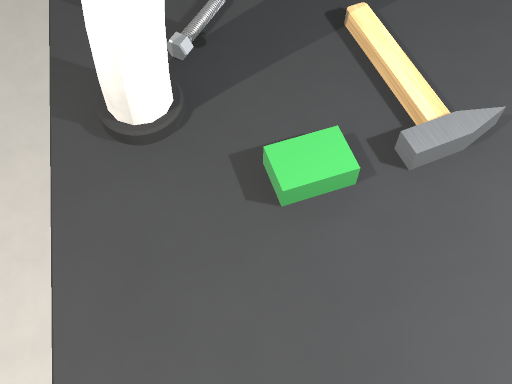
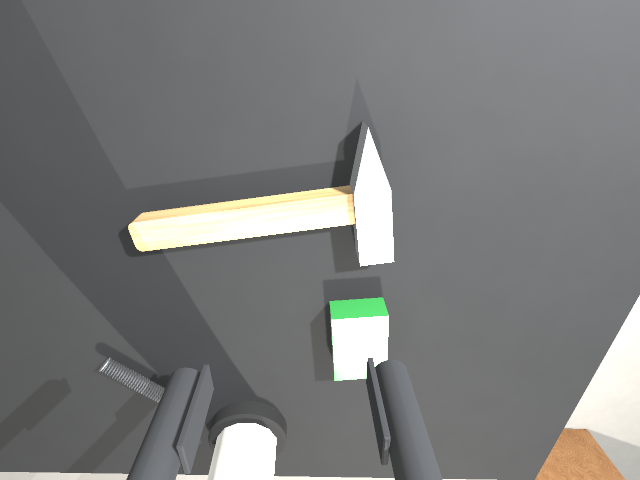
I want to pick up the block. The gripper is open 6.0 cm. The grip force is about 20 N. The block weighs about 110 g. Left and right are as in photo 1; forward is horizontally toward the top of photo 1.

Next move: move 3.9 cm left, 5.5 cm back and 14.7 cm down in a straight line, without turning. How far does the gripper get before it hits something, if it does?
All the way
